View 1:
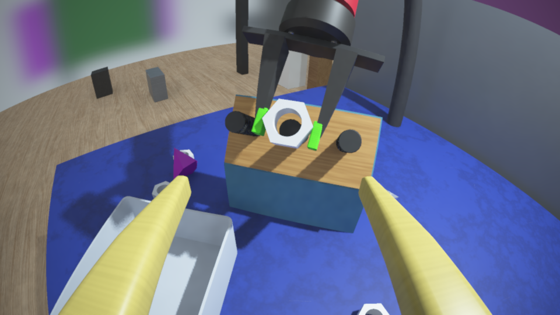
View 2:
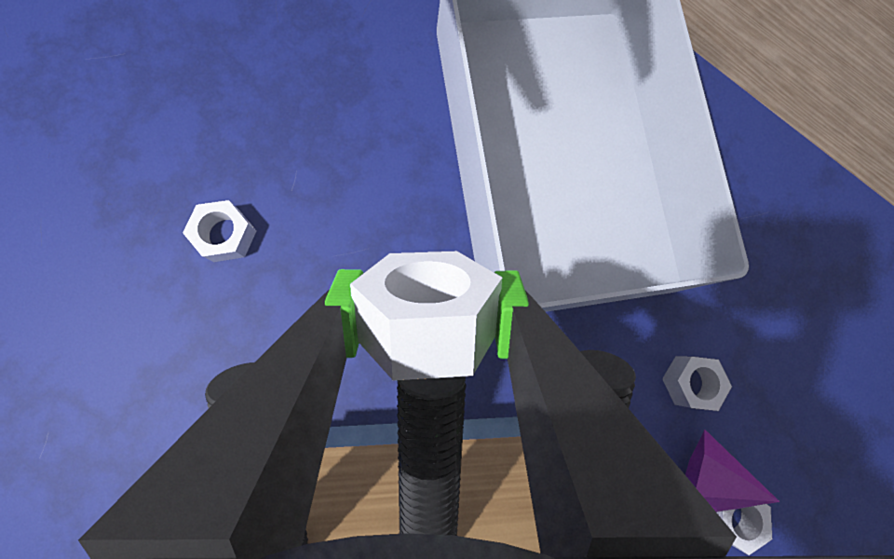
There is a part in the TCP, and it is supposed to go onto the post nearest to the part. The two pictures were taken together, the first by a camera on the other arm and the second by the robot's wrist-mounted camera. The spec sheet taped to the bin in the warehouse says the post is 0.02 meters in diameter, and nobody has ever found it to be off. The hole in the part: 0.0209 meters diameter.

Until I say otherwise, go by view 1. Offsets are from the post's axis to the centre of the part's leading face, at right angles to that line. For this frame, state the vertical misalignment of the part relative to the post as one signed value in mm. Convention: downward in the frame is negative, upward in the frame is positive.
+2.3 mm
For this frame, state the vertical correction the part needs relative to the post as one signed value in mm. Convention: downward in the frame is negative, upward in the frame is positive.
-2.3 mm
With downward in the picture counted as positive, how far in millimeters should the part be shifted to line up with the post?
+2.3 mm
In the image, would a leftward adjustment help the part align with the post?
Yes
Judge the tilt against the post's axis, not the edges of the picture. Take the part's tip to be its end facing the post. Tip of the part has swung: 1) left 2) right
1
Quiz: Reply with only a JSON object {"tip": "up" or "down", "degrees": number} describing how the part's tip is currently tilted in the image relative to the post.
{"tip": "down", "degrees": 5}
